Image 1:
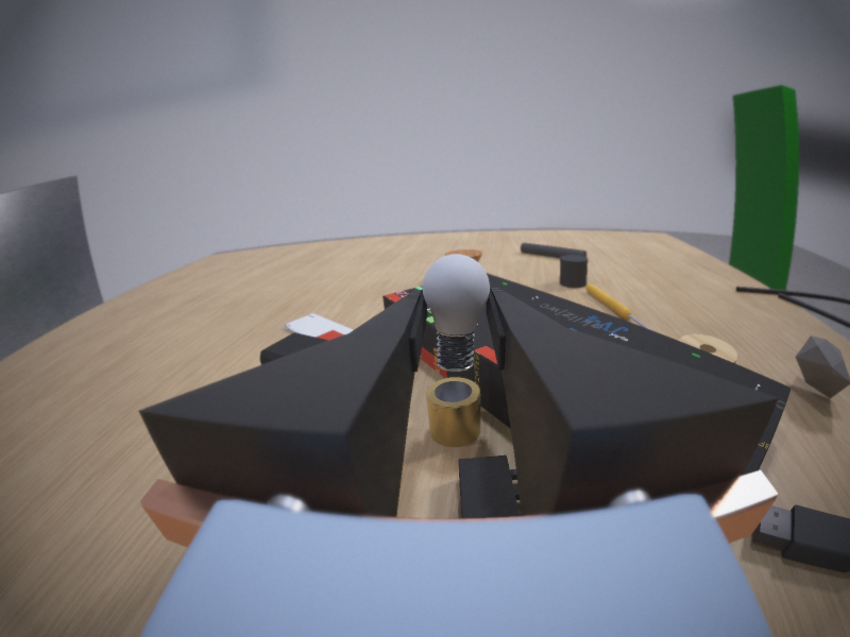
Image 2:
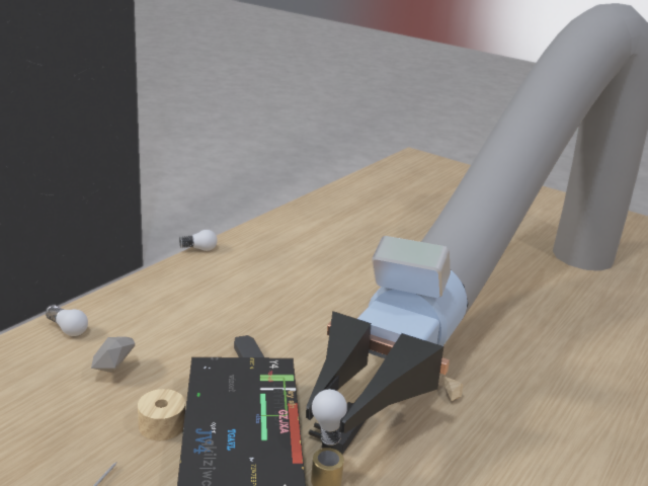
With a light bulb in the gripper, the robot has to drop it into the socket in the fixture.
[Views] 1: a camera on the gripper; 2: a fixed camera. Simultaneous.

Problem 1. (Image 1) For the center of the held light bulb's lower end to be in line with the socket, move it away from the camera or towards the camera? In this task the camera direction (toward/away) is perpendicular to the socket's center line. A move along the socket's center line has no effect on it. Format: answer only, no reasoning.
Away
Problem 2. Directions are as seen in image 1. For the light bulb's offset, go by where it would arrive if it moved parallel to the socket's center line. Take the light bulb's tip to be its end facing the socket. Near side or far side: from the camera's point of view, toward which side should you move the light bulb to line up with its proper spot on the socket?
Far side
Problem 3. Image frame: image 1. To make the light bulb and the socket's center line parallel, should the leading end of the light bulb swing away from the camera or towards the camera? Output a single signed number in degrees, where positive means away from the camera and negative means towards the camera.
8
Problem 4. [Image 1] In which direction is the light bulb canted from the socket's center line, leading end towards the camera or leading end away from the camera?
Towards
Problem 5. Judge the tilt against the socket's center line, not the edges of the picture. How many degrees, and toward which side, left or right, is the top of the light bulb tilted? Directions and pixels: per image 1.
4 degrees, right
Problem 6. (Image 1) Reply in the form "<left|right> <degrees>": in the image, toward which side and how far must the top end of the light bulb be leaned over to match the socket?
left 4
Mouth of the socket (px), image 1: [453, 391]
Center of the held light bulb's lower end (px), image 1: [455, 364]
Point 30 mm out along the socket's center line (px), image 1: [447, 310]
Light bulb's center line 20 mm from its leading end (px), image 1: [456, 303]
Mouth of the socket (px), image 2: [328, 458]
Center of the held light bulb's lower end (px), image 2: [330, 438]
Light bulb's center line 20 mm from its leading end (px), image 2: [329, 413]
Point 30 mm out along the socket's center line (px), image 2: [332, 418]
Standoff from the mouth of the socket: 12 mm
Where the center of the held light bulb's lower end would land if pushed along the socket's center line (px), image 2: [329, 454]
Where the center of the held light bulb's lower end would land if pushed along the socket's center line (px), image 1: [457, 396]
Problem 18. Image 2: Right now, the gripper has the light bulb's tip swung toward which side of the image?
Right
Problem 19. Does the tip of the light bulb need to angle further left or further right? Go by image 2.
Further left
